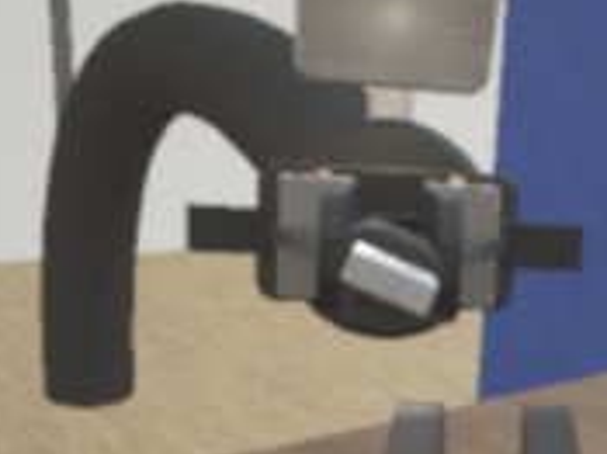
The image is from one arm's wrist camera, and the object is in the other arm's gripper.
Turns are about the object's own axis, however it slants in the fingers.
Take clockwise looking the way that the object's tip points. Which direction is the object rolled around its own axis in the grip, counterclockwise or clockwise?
Counterclockwise
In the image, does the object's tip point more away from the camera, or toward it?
Toward
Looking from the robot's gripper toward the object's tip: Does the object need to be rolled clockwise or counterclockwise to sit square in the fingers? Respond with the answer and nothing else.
Clockwise
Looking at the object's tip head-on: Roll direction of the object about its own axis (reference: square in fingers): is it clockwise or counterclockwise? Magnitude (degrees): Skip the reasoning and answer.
21.4 degrees clockwise
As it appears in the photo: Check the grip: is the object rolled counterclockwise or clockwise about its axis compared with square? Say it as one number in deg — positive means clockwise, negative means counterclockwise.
21.4
